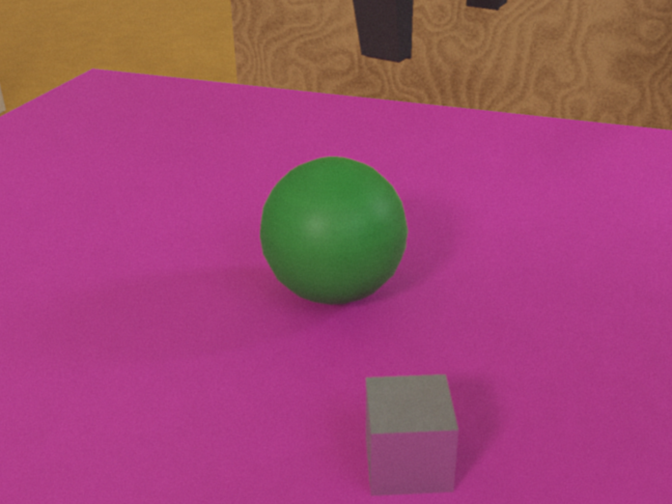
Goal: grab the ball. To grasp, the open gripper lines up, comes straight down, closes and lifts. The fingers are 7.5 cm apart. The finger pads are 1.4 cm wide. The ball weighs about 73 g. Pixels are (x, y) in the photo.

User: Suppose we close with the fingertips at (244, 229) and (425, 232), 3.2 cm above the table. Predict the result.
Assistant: It's held firmly, and lifts cleanly.
